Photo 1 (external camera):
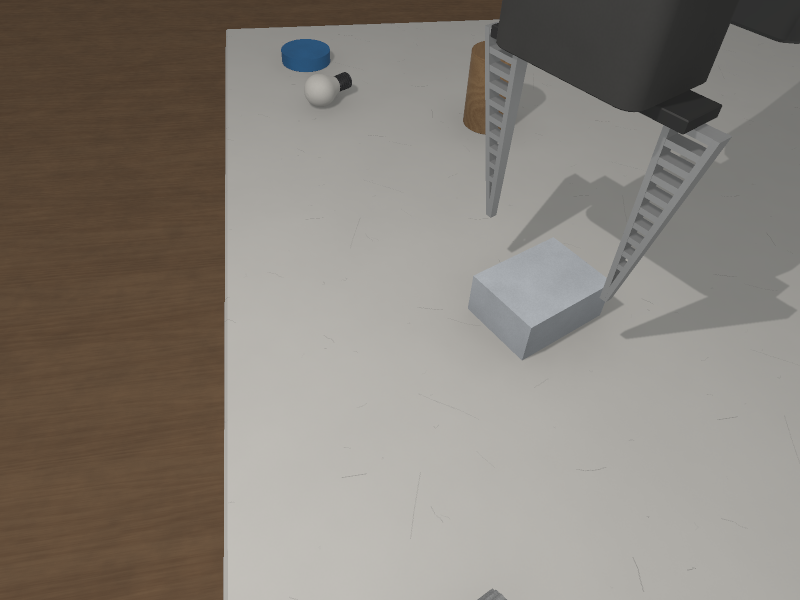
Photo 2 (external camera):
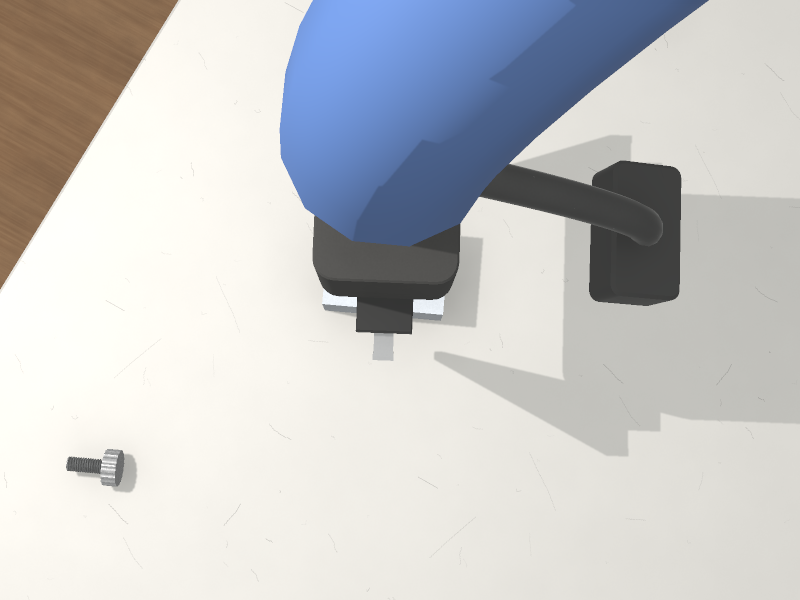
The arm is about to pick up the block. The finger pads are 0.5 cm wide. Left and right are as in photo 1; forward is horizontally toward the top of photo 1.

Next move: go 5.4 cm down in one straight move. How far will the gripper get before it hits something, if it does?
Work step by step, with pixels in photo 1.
Path of the gripper's tip: (544, 253) to (526, 319)
Height above the table: 4.3 cm to -1.1 cm
After 4.3 cm, a finger hits the table at (578, 351).
Answer: About 4.3 cm
